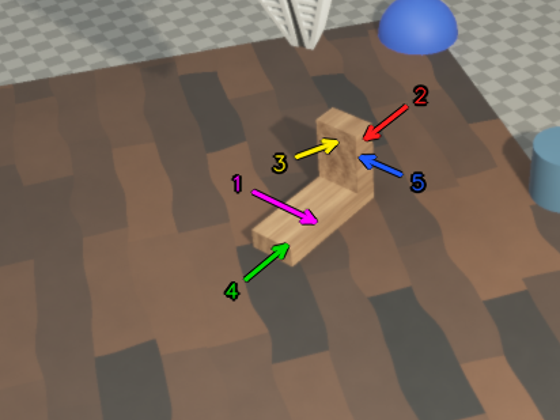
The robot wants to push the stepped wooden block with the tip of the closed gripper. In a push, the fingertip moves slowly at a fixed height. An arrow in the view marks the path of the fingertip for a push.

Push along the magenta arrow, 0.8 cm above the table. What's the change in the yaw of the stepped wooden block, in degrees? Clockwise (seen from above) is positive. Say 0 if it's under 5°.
-42
